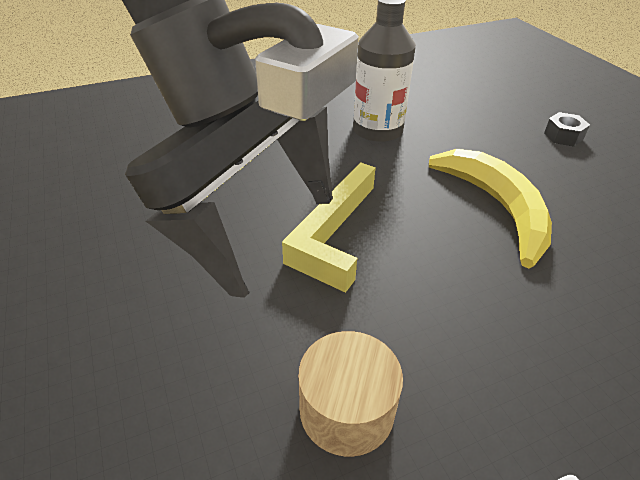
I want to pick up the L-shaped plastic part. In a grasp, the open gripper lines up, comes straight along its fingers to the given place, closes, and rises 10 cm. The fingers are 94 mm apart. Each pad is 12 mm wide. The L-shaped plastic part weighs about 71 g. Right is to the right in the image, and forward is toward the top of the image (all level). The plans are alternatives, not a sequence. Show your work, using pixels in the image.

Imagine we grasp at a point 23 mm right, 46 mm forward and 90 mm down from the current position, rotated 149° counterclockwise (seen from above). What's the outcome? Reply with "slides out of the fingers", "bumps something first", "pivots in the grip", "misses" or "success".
Open fingertips: (270, 305) and (367, 265)
Their height above the table: -3 mm
Way in: a finger hits the table at (272, 310).
Answer: bumps something first

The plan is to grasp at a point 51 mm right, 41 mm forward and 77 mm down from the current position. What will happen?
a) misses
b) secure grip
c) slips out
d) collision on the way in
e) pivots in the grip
Open fingertips: (327, 318) and (379, 244)
Their height above the table: 9 mm
Way in: clear.
The fingers overlap it by 21 mm from their tips.
Width at the pads: 16 mm
Once gripped, the pads press on it head-on.
Weight: about 71 g
Center of mass: (331, 224)
The pads can hold that.
Answer: b

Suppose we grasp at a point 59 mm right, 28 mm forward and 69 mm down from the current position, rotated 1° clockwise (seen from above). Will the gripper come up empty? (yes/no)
Open fingertips: (338, 326) and (392, 249)
Their height above the table: 17 mm
Way in: clear.
Between the pads: nothing. They close 6 mm to the side of it.
Answer: yes

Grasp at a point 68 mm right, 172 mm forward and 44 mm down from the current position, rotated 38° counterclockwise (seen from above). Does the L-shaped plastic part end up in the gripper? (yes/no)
Open fingertips: (357, 130) and (378, 184)
Their height above the table: 42 mm
Way in: clear.
Between the pads: nothing. They close 16 mm short of it.
Answer: no
